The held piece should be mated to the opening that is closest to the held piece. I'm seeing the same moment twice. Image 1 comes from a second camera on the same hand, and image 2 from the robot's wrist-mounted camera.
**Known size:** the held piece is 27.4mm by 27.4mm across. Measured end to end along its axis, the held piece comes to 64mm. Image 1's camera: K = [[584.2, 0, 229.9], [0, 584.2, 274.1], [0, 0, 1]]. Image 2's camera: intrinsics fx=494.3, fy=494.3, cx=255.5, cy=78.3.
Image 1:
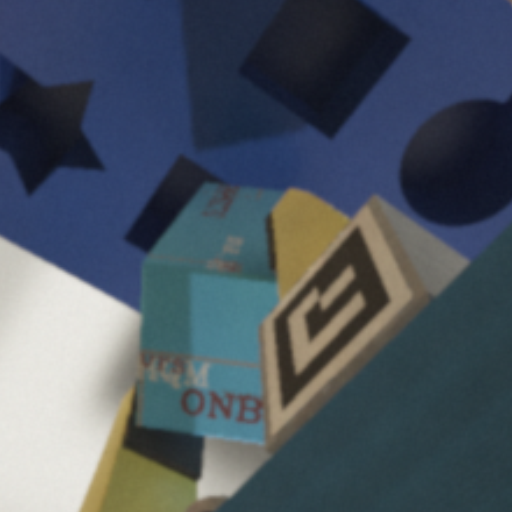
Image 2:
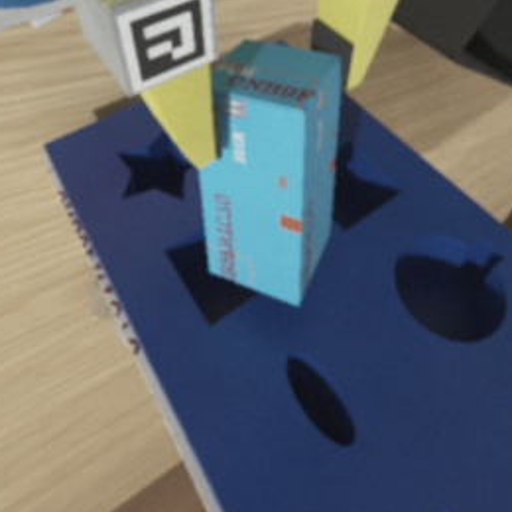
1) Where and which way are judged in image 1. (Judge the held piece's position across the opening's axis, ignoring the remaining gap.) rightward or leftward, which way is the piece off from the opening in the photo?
rightward
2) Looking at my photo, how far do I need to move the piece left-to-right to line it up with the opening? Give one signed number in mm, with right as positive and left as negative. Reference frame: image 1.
-15.1 mm
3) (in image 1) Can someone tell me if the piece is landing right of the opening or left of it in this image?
It's landing right of it.
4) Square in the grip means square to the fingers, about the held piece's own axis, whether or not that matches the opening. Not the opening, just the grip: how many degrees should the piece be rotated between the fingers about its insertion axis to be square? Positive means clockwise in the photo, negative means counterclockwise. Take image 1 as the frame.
30.7°
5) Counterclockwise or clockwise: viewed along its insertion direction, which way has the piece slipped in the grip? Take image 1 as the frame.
It has slipped counterclockwise in the grip.
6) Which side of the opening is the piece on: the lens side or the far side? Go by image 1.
the lens side
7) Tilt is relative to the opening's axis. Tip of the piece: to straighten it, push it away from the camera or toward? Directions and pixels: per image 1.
Toward
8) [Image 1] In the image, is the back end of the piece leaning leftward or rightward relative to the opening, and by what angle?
Leftward, 5.9°
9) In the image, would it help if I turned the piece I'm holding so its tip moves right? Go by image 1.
No
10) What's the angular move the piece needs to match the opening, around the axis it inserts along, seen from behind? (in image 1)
30.2 degrees clockwise
